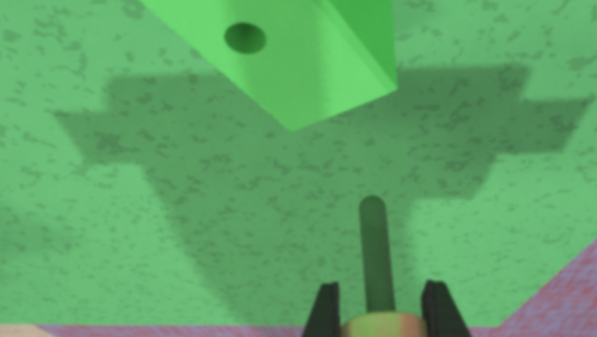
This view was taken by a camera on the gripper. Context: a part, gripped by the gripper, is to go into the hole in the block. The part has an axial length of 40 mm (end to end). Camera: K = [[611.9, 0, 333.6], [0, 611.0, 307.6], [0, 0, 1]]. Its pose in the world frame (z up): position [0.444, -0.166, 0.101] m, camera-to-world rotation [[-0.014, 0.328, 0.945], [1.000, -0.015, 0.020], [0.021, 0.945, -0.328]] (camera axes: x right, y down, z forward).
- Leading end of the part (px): (371, 197)
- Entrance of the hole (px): (245, 38)
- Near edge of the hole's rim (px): (242, 22)
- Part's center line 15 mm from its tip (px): (377, 266)
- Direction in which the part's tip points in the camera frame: [-0.05, -0.93, 0.35]
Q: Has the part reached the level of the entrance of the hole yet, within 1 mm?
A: No
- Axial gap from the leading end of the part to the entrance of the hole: 18.3 mm
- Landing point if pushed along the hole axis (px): (367, 118)
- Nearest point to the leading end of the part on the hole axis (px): (242, 129)
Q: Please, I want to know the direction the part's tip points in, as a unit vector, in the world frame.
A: [0.03, -0.03, -1.00]
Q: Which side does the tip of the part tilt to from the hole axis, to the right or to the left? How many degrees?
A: 2° left
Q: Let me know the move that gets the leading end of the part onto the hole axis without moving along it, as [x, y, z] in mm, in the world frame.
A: [-22.2, -22.3, 0.0]
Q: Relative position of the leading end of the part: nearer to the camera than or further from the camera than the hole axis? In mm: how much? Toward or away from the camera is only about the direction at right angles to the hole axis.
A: 21.9 mm further
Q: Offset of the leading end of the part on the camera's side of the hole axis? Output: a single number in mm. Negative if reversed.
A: -21.9
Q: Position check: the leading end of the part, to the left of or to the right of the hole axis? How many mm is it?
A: 22.6 mm right
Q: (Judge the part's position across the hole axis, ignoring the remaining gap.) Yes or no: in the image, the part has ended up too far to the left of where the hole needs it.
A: No
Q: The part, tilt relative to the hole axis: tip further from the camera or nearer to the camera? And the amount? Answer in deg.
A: 2° further
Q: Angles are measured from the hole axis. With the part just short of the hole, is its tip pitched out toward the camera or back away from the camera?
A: Back away from the camera
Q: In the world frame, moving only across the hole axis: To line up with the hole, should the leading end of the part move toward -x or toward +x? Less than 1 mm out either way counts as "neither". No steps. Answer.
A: -x
